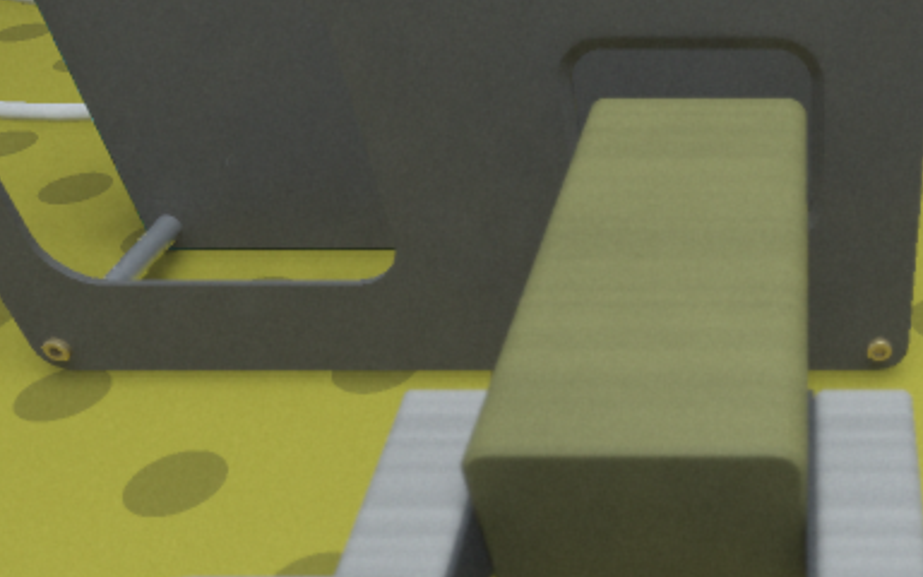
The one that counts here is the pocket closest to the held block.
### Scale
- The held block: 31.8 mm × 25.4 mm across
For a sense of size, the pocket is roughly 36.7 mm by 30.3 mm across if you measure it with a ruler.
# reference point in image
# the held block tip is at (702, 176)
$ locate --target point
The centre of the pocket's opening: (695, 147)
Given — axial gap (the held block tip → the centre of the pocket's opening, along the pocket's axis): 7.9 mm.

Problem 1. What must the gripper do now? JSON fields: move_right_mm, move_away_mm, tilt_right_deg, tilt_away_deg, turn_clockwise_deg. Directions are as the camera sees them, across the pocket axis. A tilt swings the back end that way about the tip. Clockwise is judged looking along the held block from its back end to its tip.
{"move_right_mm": -1.9, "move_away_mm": -0.6, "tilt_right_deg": 0, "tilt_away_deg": 0, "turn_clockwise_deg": 0}
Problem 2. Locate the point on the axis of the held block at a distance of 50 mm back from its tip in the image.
(671, 378)
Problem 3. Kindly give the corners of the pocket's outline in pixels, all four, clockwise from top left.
(564, 51), (811, 51), (811, 231), (593, 231)
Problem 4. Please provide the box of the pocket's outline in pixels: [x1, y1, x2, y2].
[564, 51, 811, 231]
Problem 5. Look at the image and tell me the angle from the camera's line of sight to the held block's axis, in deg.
28°
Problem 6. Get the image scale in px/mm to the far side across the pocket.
5.9
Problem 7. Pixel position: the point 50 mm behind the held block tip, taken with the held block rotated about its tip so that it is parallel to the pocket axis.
(671, 378)
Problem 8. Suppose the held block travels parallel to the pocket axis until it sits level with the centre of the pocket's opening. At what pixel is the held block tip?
(706, 153)
